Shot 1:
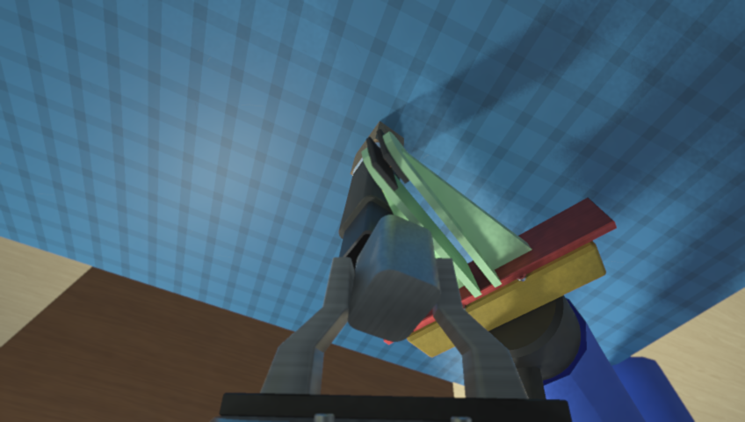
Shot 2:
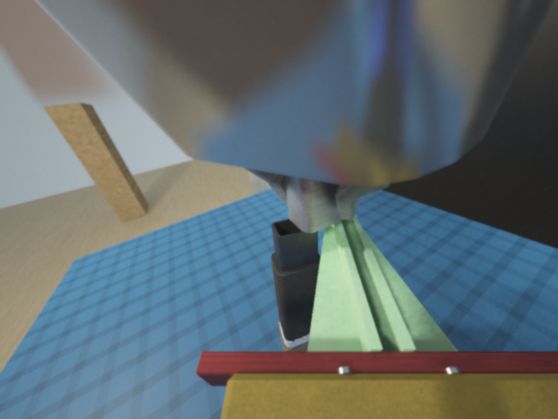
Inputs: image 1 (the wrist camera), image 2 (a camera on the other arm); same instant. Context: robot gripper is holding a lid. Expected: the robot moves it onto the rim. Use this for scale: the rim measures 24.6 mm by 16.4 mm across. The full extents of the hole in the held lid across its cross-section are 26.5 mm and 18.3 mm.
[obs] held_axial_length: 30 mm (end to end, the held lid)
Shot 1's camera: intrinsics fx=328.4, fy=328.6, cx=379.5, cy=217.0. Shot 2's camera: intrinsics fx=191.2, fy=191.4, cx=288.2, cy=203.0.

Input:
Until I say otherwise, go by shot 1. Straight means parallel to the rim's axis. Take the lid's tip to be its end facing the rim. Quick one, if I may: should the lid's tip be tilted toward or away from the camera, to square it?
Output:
Away

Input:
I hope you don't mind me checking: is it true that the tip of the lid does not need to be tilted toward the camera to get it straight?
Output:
Yes

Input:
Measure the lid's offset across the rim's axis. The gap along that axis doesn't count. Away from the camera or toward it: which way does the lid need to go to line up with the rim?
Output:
away

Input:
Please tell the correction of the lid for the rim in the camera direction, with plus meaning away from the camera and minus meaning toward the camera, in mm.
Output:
+9 mm

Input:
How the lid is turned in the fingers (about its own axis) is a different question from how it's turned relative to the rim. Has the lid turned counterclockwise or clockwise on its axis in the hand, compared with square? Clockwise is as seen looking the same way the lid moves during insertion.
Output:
Clockwise

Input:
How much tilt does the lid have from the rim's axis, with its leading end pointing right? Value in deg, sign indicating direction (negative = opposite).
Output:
1

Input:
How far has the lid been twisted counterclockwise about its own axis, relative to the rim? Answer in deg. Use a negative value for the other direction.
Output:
9

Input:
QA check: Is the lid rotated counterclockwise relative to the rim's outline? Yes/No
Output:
Yes

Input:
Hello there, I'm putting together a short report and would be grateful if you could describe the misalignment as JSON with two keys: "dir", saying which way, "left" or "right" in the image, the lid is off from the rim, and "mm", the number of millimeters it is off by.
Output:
{"dir": "right", "mm": 11}

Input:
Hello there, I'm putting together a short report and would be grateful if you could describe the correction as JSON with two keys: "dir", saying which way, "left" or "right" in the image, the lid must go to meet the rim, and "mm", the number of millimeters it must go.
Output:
{"dir": "left", "mm": 11}
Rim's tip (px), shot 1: (366, 257)
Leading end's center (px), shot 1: (393, 249)
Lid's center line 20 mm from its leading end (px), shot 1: (392, 286)
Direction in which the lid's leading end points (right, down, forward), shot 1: [0.05, -0.54, 0.84]
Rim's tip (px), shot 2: (294, 225)
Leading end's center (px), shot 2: (318, 216)
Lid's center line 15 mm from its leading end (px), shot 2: (318, 192)
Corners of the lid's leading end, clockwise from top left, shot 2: (285, 216), (327, 201), (353, 216), (306, 236)
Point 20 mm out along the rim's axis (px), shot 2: (292, 193)
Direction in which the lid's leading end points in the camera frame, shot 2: [0.09, 0.88, 0.47]
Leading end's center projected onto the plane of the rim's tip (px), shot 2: (318, 224)
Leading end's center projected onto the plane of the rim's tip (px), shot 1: (393, 242)
